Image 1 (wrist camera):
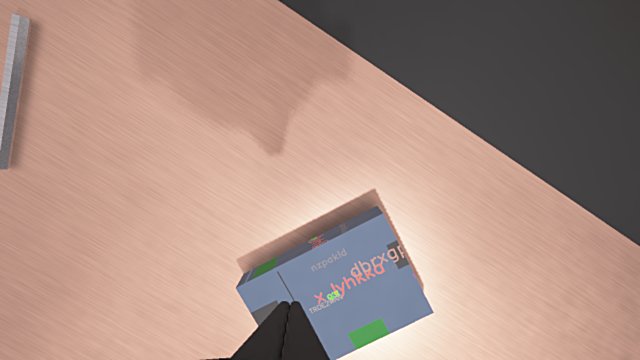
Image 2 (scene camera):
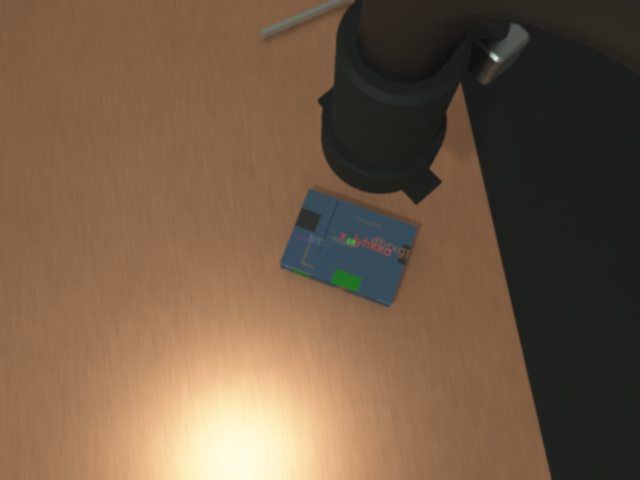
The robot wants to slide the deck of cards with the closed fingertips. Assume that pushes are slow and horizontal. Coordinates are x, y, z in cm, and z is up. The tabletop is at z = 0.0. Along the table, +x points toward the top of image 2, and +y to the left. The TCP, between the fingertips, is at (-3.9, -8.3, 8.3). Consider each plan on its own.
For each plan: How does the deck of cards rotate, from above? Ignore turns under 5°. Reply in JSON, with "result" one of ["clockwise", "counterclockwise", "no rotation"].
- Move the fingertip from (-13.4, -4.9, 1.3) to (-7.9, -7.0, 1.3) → {"result": "no rotation"}
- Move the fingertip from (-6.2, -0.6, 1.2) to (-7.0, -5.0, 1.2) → {"result": "no rotation"}
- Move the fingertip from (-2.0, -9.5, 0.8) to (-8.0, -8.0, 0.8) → {"result": "clockwise"}
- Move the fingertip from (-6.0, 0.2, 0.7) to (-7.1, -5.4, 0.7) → {"result": "no rotation"}
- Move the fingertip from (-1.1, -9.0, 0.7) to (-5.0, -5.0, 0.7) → {"result": "counterclockwise"}
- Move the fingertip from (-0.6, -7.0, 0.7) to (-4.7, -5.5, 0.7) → {"result": "counterclockwise"}
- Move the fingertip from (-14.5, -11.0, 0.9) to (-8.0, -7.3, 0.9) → {"result": "counterclockwise"}
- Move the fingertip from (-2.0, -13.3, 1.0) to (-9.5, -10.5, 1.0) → {"result": "clockwise"}
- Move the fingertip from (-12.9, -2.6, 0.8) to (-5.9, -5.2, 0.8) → {"result": "clockwise"}
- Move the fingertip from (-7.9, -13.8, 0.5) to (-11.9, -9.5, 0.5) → {"result": "clockwise"}
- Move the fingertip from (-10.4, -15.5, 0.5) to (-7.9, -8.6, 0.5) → {"result": "no rotation"}
